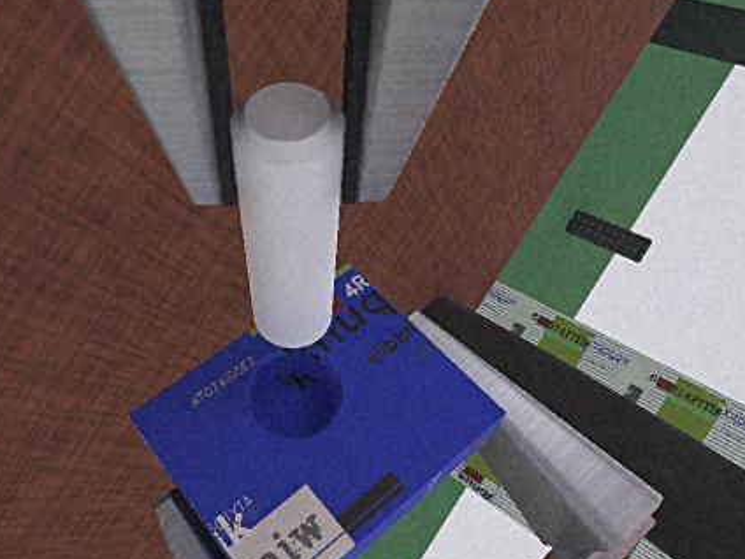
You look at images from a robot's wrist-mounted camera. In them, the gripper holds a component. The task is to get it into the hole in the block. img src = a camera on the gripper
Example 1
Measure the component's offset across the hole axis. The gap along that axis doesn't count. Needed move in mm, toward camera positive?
8 mm
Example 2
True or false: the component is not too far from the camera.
False
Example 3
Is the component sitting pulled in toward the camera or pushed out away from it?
Pushed out away from the camera, 8 mm.
